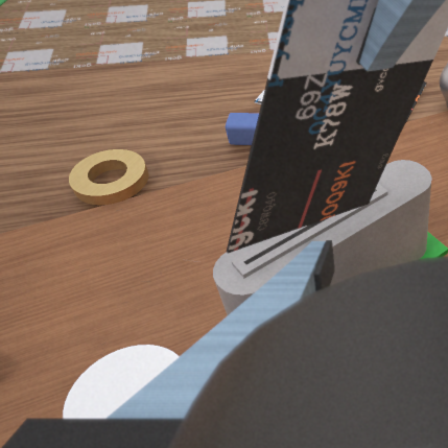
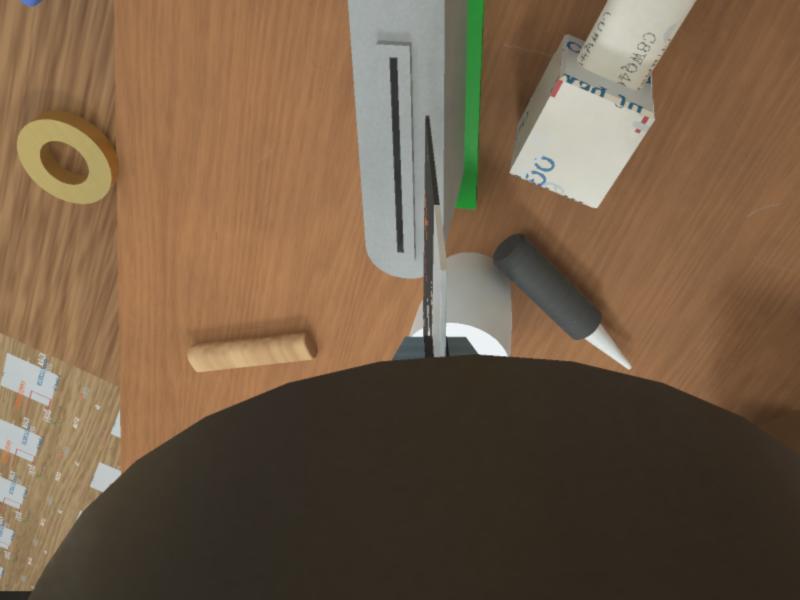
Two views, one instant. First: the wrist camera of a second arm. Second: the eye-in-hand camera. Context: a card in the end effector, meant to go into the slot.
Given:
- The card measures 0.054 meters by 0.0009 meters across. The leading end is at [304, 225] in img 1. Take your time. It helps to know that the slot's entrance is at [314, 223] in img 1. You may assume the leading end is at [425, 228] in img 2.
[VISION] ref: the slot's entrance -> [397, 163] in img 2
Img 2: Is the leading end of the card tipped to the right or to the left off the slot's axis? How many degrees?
6 deg left
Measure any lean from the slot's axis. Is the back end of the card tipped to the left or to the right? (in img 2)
right
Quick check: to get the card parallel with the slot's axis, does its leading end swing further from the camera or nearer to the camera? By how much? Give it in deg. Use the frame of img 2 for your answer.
18 deg nearer
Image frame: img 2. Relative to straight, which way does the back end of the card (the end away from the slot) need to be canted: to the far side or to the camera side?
Far side
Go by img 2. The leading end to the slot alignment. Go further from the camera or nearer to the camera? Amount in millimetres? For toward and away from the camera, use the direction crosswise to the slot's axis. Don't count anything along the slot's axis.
6.1 mm nearer
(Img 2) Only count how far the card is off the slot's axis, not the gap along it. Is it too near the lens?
No
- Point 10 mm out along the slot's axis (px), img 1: [312, 203]
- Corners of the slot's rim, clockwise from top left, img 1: [244, 261], [373, 188], [376, 191], [247, 264]
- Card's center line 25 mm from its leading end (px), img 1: [324, 169]
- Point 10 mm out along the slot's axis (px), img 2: [388, 186]
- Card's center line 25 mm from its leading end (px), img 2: [428, 271]
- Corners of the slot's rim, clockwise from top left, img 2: [389, 59], [397, 59], [403, 251], [397, 250]
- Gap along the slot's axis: 13.1 mm
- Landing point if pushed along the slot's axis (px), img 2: [434, 197]
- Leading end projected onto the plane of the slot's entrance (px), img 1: [308, 251]
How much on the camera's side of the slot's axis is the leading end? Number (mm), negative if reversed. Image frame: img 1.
12.4
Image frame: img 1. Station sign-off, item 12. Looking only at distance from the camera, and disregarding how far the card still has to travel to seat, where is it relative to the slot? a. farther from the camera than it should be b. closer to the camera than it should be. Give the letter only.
b
